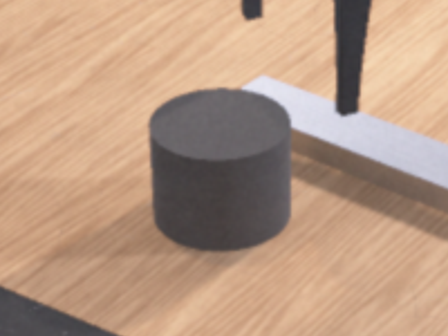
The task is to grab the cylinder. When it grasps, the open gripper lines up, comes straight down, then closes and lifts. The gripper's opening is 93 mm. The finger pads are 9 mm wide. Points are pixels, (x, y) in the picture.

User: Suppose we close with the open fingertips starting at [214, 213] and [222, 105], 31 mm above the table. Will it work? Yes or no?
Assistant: Yes
